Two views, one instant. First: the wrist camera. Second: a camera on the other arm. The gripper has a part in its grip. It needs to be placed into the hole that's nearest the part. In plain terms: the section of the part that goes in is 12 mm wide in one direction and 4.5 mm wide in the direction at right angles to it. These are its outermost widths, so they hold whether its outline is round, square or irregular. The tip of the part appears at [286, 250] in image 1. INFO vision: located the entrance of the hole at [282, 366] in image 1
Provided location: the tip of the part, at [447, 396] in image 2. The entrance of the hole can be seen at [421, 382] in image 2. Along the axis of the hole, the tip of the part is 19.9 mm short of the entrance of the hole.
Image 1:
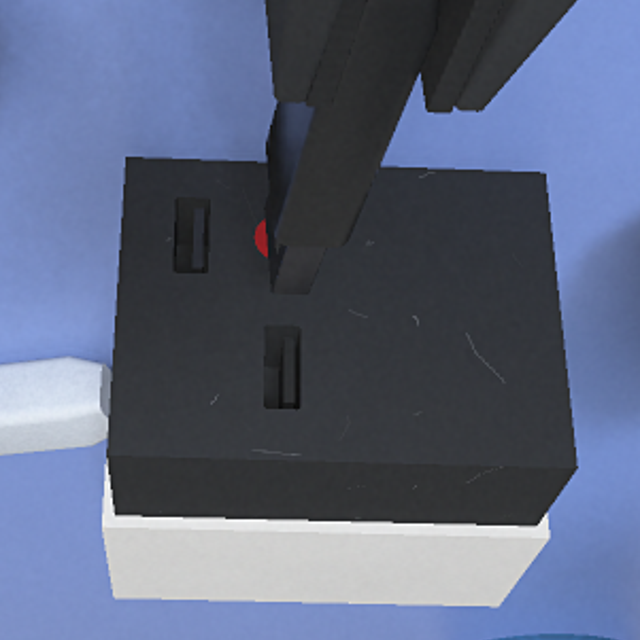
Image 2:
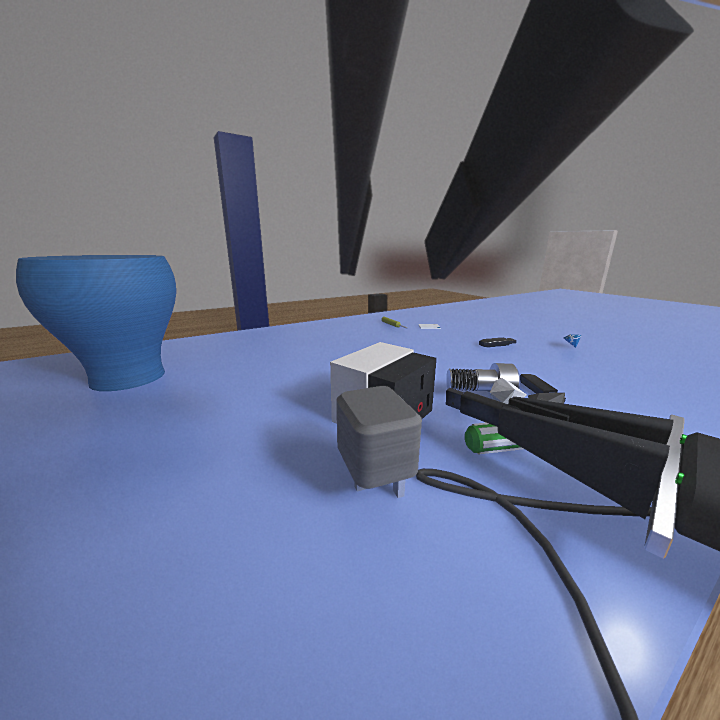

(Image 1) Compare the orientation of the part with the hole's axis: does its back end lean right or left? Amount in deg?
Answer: right, 6°
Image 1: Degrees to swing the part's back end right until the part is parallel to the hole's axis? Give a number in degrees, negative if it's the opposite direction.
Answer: -6
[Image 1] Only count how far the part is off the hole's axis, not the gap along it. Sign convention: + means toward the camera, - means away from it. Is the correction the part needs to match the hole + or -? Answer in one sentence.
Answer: The correction is +.
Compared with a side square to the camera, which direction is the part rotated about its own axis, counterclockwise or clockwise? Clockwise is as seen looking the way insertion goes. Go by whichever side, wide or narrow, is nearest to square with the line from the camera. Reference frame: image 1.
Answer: counterclockwise
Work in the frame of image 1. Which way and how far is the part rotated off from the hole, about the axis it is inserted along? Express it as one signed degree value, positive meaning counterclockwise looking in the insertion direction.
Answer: +5°
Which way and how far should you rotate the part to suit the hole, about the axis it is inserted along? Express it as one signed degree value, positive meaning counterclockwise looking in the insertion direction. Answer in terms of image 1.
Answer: -5°
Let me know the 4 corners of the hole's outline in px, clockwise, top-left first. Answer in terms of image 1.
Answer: [264, 324], [300, 326], [301, 409], [263, 408]
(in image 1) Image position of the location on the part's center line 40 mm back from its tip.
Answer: [367, 16]
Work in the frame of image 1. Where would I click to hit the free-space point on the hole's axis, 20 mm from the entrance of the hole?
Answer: [294, 287]
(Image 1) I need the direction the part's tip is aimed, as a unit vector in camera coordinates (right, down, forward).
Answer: [-0.16, 0.42, 0.89]
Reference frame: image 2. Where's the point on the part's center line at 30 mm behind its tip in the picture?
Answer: [489, 410]
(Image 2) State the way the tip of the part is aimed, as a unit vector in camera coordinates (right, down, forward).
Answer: [-0.72, -0.22, 0.66]
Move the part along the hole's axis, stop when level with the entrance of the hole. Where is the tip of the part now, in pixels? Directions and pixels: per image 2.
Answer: [422, 388]
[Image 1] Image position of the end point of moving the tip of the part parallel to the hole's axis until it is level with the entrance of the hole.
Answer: [275, 332]
